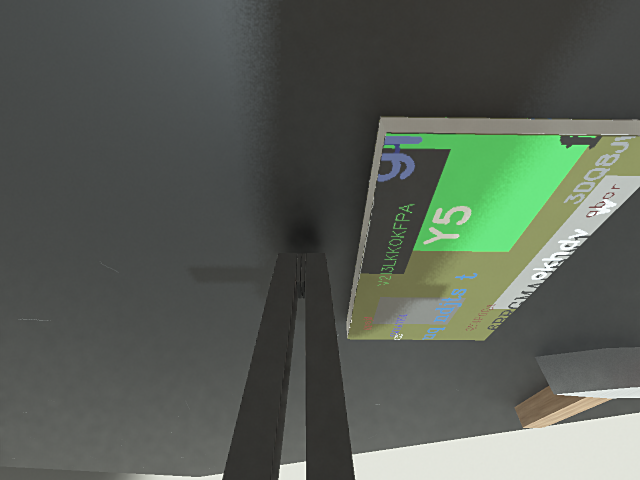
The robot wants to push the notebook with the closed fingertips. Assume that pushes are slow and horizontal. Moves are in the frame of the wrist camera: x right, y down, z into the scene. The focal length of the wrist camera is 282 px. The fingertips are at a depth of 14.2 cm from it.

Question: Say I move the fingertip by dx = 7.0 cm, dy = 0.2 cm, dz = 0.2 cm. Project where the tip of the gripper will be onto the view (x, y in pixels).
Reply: (440, 267)

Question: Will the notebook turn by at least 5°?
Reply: No
